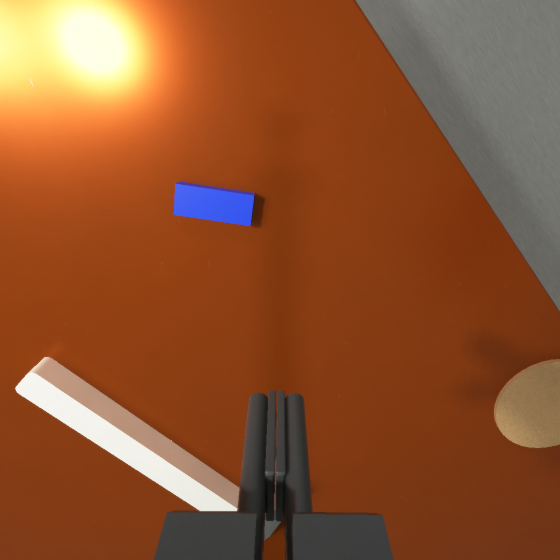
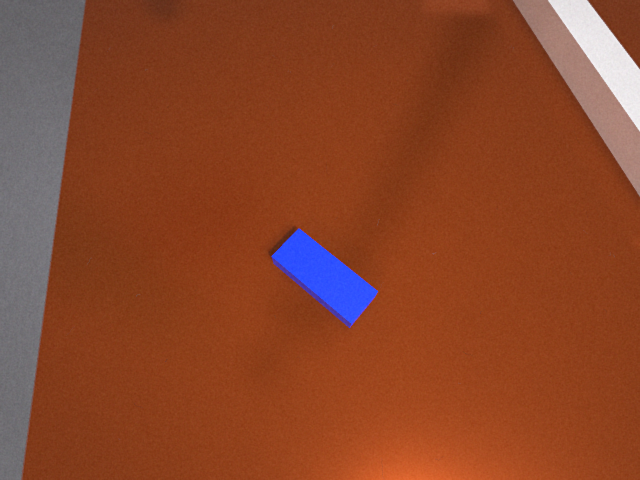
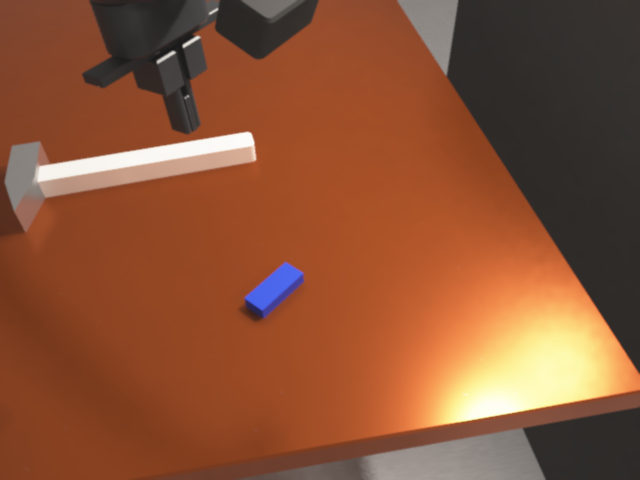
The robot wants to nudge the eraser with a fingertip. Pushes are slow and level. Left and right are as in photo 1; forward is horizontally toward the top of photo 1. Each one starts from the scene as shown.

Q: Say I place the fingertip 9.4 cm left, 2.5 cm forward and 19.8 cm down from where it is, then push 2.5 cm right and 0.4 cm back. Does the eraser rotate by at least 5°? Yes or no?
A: No

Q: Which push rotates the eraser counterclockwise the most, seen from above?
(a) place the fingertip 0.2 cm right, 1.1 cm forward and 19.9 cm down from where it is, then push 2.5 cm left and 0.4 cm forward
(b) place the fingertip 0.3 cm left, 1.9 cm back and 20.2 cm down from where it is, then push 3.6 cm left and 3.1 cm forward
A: (b)

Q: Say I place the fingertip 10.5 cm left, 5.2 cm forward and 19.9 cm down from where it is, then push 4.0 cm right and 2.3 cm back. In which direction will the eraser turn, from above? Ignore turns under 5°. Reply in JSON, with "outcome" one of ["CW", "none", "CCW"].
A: {"outcome": "none"}

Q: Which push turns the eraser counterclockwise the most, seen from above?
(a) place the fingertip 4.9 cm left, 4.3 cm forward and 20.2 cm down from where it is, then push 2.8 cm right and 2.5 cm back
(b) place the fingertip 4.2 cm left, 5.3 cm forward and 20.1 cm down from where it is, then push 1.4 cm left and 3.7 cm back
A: (b)

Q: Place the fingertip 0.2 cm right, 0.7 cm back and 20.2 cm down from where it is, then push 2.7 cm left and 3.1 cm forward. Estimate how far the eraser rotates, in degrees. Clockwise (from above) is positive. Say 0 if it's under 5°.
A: -17

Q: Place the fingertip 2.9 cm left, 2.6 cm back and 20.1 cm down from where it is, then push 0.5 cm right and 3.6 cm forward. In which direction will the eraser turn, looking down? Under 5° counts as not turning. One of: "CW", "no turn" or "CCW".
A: CCW

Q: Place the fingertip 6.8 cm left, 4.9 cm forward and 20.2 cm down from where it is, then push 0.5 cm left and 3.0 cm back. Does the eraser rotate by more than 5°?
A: Yes

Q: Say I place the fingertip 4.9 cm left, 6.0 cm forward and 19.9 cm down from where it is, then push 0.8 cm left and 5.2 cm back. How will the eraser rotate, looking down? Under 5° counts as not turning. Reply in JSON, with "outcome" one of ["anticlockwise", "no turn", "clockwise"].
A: {"outcome": "anticlockwise"}
